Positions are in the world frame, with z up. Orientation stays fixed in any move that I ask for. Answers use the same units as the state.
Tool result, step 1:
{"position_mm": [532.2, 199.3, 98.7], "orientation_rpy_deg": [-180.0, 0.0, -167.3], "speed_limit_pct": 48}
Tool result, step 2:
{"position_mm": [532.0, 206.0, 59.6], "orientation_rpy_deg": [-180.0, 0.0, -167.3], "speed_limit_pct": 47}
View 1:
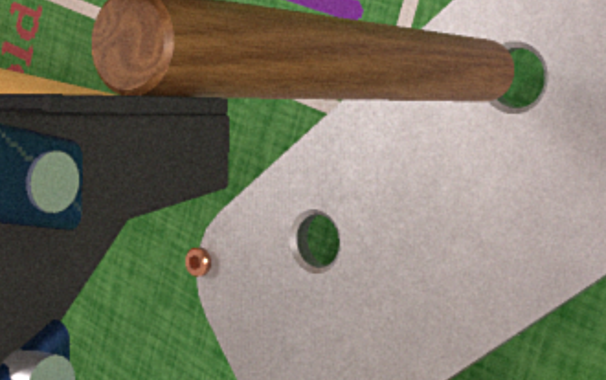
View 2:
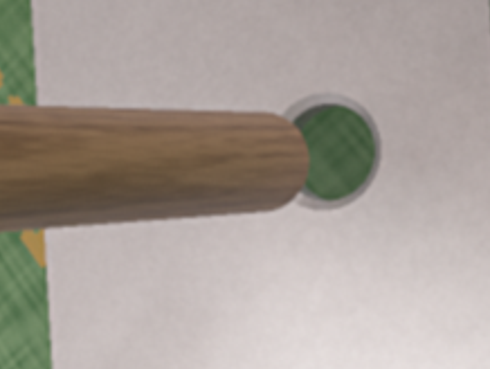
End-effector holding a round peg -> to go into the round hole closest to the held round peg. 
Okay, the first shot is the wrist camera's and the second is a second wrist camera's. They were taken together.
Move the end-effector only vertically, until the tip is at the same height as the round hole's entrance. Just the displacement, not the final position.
[0.0, 0.0, -13.7]
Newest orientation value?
[-180.0, 0.0, -167.3]
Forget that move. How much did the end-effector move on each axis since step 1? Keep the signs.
[-0.2, 6.7, -39.1]
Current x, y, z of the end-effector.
[532.0, 206.0, 59.6]
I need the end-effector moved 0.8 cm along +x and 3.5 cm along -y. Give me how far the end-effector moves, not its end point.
[8.0, -35.0, 0.0]
